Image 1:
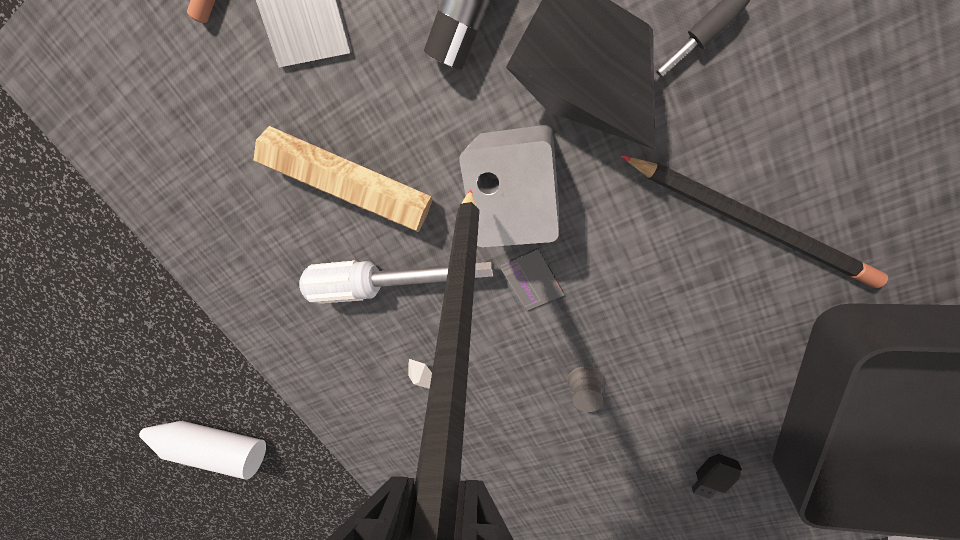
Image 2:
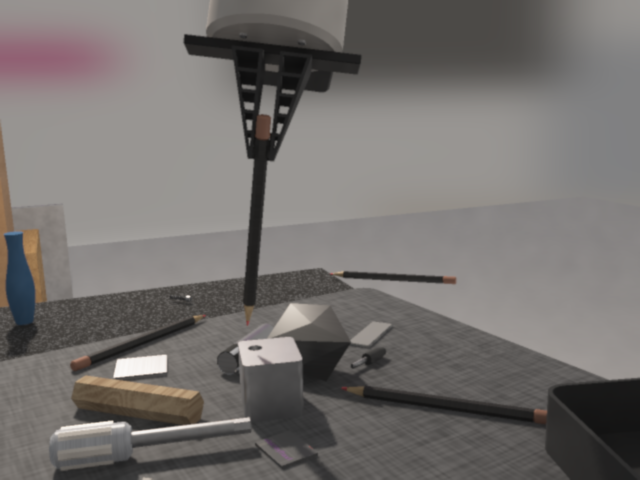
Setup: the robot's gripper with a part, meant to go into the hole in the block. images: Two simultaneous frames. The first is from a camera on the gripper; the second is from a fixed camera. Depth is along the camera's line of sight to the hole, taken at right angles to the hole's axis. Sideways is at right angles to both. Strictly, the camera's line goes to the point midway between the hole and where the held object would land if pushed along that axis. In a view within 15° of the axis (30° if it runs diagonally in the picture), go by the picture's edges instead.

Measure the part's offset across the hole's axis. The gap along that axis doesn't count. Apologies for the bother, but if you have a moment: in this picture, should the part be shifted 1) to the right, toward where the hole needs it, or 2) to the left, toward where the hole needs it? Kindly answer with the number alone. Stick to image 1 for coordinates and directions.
1
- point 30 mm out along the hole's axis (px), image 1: (475,207)
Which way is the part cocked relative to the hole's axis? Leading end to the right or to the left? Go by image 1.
left
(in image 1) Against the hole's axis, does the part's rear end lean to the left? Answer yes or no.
no
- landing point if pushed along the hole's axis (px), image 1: (477,179)
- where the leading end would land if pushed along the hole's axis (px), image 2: (248,347)
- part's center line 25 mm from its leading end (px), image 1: (466,224)
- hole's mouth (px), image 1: (488,183)
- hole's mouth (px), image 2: (255,347)
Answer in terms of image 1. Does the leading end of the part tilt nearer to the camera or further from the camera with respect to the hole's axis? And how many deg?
5° nearer
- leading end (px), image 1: (470,190)
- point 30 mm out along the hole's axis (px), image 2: (253,304)
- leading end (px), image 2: (247,325)
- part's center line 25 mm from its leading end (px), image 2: (250,291)
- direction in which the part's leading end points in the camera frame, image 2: [-0.11, 0.92, 0.37]
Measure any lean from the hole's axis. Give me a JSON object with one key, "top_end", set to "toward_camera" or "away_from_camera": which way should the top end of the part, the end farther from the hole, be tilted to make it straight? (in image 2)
{"top_end": "away_from_camera"}
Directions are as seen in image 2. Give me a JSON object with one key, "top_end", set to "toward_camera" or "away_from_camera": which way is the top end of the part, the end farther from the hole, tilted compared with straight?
{"top_end": "toward_camera"}
